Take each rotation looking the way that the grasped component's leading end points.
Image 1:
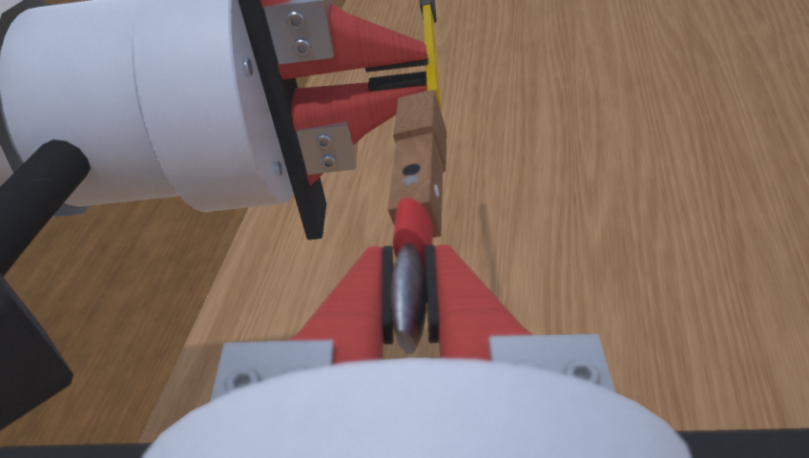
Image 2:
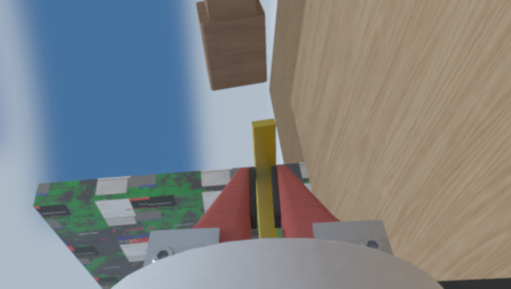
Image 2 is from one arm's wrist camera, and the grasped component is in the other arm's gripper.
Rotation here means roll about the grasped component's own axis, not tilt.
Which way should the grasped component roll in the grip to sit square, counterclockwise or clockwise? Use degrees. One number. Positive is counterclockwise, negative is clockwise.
-15.5
